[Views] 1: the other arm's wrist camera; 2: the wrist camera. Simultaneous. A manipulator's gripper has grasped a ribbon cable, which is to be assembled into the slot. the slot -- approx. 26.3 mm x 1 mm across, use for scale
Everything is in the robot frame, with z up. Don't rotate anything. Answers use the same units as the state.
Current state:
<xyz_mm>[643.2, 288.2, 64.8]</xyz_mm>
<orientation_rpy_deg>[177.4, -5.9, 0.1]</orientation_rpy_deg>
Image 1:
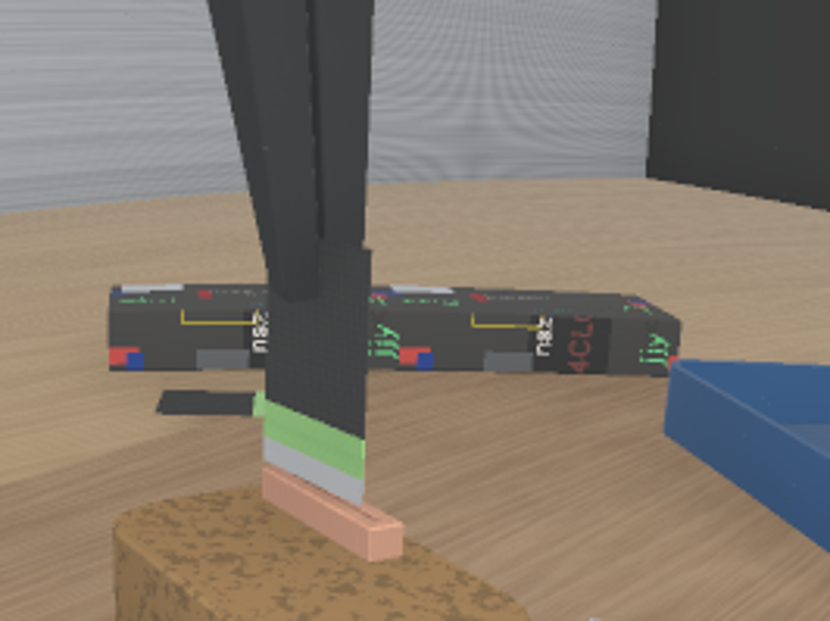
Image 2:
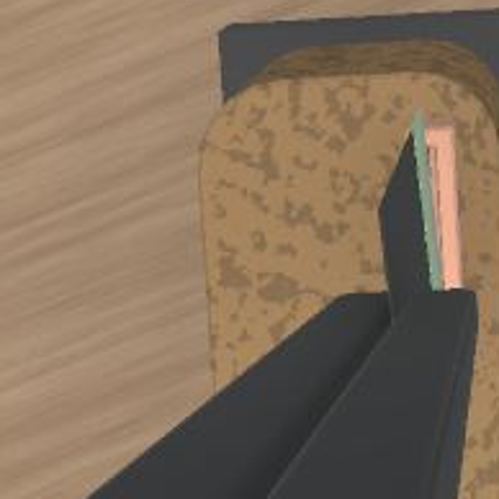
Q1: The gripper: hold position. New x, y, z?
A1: [643.2, 288.2, 64.8]
